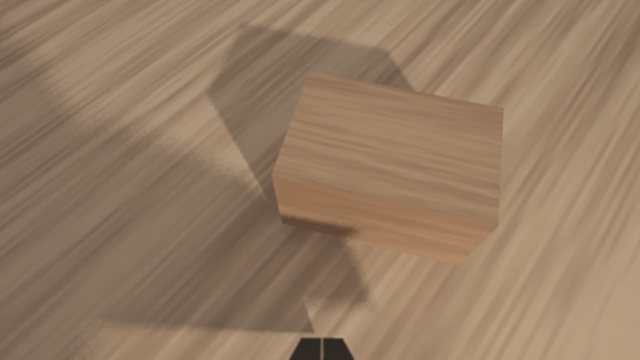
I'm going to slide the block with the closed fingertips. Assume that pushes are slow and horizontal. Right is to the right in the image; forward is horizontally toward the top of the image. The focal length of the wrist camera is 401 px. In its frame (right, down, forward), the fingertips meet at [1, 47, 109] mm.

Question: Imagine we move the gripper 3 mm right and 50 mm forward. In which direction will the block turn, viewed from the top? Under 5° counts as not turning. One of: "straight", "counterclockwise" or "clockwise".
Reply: clockwise

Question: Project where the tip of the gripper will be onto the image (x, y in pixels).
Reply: [330, 190]

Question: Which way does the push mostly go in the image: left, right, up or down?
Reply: up
